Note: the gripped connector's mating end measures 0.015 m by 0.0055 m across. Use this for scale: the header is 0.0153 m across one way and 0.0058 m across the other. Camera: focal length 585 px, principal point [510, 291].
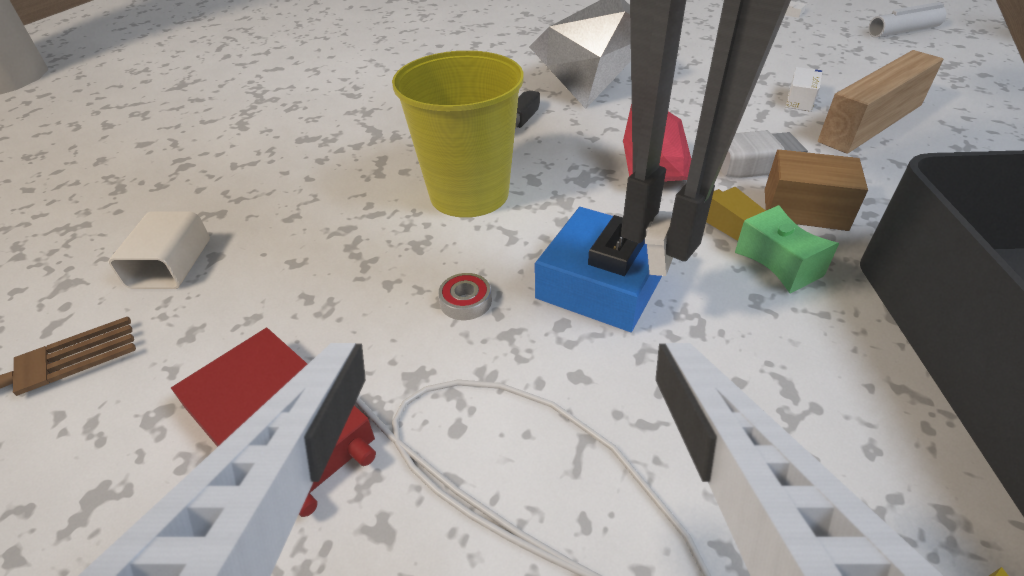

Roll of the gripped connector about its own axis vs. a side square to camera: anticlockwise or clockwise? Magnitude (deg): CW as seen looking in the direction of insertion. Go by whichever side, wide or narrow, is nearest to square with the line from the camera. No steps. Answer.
Clockwise, 16 degrees

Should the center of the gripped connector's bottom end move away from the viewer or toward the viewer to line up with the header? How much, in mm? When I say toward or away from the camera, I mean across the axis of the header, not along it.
Away, 12.8 mm

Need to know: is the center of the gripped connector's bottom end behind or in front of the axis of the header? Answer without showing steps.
In front

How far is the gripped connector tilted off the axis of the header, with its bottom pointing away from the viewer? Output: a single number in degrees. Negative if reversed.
-2

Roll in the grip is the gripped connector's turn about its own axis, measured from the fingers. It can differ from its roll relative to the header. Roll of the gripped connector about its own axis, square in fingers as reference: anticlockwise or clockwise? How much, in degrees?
Anticlockwise, 13 degrees

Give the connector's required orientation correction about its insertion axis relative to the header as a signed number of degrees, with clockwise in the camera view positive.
5°

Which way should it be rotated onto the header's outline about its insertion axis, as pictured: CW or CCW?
CW

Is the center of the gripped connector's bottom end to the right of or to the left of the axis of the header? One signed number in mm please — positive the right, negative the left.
16.1

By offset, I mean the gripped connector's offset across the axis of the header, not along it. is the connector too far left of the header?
no

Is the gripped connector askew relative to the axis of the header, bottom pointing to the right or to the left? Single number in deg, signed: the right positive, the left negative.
12
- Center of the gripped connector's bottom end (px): [663, 262]
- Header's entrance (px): [620, 236]
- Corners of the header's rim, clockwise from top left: [620, 223], [634, 227], [619, 250], [604, 246]
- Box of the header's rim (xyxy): [604, 223, 634, 250]
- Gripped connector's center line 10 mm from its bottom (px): [661, 238]
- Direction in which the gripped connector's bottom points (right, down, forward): [0.22, 0.77, 0.60]
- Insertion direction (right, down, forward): [0.03, 0.72, 0.69]
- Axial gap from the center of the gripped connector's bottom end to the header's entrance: 1.4 mm
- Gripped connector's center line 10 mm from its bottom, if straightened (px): [667, 239]
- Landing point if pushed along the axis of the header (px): [662, 265]
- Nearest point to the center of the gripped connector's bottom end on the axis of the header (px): [620, 233]
